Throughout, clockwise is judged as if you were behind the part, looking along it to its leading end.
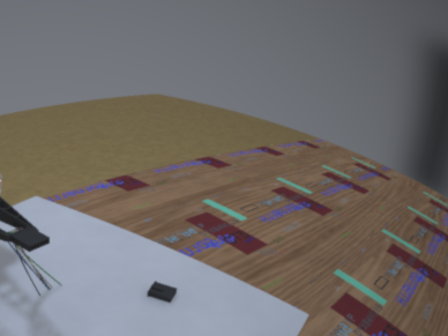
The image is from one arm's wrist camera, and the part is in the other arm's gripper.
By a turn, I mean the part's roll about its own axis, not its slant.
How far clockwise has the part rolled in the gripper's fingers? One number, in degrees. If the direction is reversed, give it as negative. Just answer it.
10.8
